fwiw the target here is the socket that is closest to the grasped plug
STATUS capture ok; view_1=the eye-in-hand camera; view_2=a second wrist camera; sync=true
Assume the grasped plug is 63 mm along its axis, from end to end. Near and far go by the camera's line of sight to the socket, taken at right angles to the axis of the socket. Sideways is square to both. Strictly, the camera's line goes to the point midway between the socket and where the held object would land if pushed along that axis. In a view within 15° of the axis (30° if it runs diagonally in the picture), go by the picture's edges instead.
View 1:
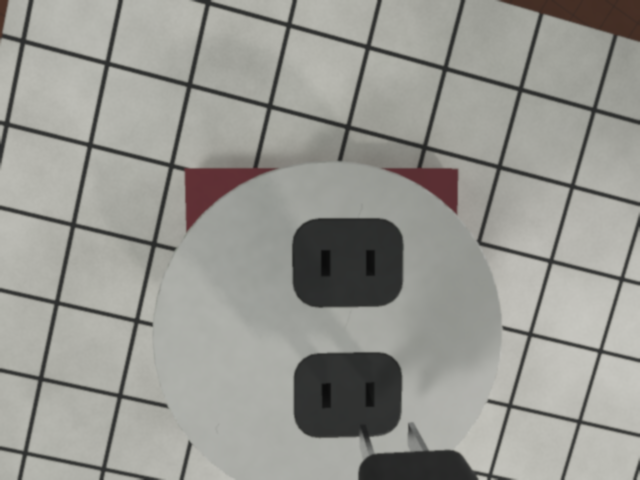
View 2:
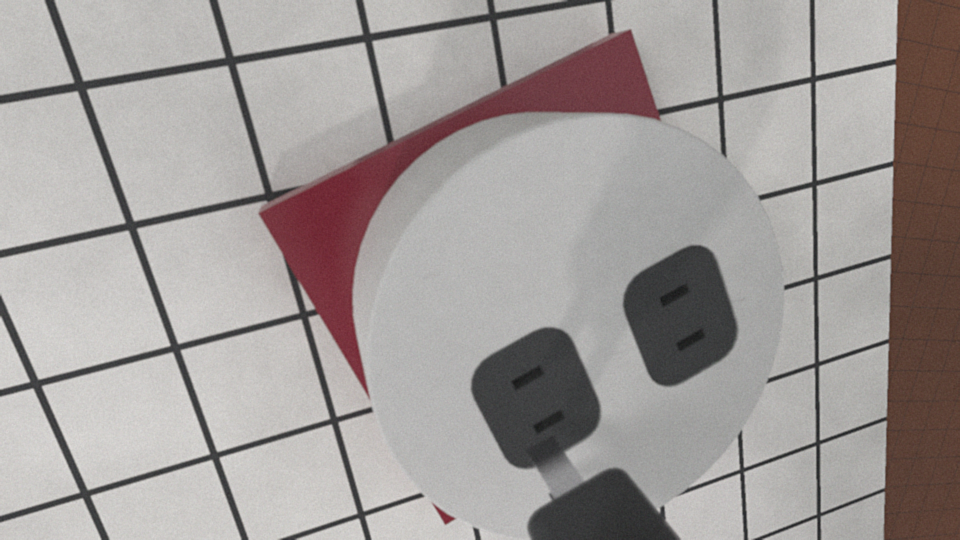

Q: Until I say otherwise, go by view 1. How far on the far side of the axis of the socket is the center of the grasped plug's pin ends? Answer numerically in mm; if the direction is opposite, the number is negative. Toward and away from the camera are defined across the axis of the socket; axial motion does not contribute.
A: +7.4
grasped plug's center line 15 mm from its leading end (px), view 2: [580, 512]
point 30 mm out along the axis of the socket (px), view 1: [365, 470]
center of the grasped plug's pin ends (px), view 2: [551, 466]
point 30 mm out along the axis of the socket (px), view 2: [598, 475]

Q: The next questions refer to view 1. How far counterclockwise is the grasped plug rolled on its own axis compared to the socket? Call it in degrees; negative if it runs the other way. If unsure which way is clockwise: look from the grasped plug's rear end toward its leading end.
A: 0

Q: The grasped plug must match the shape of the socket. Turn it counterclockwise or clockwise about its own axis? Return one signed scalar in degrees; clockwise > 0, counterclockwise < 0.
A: 0
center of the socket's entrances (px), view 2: [538, 400]
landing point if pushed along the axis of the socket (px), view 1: [378, 411]
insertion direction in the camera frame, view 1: [-0.04, -0.06, 1.00]
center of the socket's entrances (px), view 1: [348, 395]

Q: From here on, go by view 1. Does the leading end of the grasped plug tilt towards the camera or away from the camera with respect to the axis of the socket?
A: towards

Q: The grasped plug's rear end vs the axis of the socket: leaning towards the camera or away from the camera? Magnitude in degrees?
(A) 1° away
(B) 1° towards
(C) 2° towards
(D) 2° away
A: D
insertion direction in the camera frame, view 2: [-0.26, -0.25, 0.93]
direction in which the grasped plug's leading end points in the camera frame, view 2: [-0.26, -0.28, 0.92]
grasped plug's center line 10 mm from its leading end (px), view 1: [397, 461]
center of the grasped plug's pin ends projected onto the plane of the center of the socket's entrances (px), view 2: [533, 441]
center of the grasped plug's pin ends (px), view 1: [386, 433]
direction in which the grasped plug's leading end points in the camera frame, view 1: [-0.07, -0.08, 0.99]

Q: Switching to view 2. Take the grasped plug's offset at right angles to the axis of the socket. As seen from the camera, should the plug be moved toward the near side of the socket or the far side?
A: near
